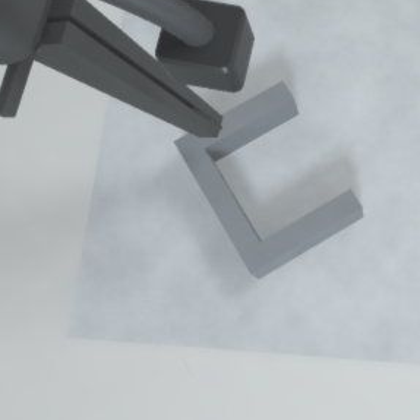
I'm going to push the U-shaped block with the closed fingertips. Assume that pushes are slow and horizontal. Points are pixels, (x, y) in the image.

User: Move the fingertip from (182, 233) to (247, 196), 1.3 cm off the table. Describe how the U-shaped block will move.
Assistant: It slides along with almost no turn.
